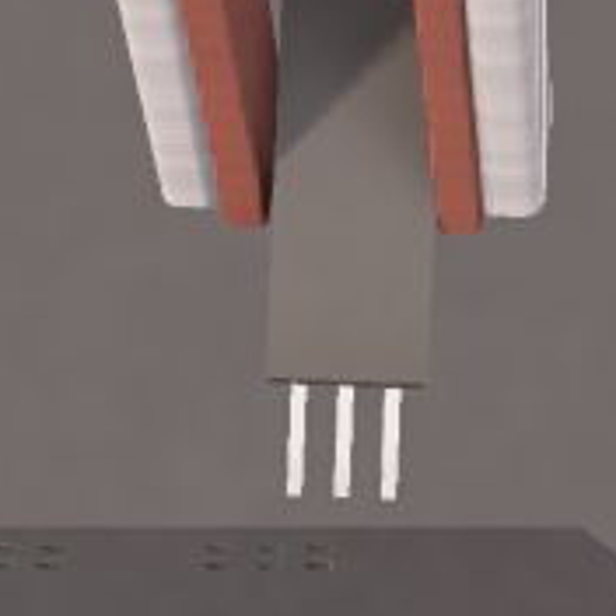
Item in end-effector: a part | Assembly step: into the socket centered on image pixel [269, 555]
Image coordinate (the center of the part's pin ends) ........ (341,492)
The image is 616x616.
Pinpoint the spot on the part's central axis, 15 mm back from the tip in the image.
(352,217)
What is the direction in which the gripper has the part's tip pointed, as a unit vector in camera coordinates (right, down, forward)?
[-0.04, 1.00, 0.02]
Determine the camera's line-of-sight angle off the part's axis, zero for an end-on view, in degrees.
81°
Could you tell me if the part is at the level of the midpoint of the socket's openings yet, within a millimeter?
Yes
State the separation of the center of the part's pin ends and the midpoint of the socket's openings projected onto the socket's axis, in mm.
1 mm
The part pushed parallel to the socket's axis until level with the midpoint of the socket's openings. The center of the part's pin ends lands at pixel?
(341,501)
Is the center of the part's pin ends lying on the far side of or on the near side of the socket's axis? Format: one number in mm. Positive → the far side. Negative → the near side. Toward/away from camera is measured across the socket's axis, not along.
9
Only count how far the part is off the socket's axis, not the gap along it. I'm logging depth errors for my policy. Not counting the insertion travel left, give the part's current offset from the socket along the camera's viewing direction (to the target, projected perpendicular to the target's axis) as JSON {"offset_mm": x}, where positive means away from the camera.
{"offset_mm": 9}
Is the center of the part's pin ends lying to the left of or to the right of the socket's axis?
Right
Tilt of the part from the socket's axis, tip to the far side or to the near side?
Near side
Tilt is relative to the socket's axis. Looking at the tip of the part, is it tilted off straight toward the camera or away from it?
Toward
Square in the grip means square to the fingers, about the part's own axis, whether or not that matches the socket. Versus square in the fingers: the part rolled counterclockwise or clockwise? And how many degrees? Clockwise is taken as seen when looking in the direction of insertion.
Counterclockwise, 9°
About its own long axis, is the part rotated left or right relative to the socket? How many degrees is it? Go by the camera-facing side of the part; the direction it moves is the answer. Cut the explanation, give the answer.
Right, 1°
